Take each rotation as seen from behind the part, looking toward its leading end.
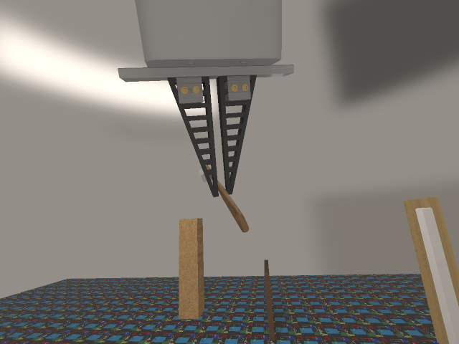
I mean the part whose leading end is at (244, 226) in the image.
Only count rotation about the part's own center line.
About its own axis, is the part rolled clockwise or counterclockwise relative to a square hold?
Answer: clockwise
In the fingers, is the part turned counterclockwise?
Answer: no
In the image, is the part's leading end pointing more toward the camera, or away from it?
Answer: toward
